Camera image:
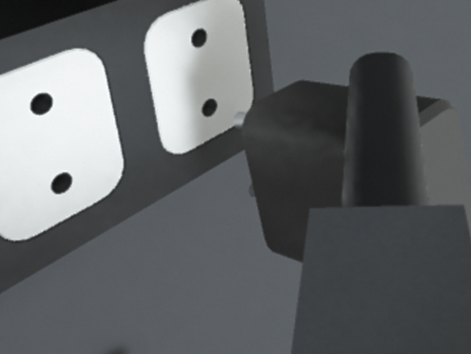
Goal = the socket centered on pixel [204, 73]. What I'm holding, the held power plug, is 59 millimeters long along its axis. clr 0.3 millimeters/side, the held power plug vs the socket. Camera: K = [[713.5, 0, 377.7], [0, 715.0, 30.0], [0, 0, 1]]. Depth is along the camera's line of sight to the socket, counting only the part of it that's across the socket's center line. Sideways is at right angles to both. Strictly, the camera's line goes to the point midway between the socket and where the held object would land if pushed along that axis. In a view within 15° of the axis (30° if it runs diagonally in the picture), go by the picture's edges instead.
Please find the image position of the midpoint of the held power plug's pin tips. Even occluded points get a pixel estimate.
[246, 154]
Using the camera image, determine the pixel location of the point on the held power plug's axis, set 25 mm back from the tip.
[318, 172]
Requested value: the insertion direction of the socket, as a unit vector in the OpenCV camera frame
[-0.78, -0.21, 0.59]
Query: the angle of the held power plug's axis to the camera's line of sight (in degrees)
42
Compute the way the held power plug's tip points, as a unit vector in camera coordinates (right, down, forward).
[-0.77, -0.05, 0.63]
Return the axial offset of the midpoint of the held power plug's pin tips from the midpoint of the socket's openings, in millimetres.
9
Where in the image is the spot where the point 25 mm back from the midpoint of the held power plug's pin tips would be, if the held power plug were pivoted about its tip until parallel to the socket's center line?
[319, 188]
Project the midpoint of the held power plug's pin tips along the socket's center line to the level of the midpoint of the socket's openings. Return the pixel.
[221, 142]
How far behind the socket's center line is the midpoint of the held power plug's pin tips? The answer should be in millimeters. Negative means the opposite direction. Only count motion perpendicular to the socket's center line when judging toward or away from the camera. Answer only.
16
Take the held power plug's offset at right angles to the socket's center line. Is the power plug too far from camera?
Yes
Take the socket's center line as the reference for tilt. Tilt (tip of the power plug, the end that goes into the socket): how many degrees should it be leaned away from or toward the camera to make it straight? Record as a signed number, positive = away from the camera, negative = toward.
-6°
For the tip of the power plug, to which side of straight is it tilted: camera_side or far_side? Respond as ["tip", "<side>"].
["tip", "far_side"]
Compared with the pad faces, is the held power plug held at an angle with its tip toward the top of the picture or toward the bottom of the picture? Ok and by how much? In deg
10 degrees down
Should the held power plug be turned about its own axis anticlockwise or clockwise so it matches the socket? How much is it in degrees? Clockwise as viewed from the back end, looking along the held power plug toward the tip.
2 degrees anticlockwise
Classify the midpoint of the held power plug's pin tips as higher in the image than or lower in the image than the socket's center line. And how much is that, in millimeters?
14 mm lower
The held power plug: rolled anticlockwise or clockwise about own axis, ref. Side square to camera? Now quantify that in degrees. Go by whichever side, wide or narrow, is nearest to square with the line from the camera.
36 degrees anticlockwise
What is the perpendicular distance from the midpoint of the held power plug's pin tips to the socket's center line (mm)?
21
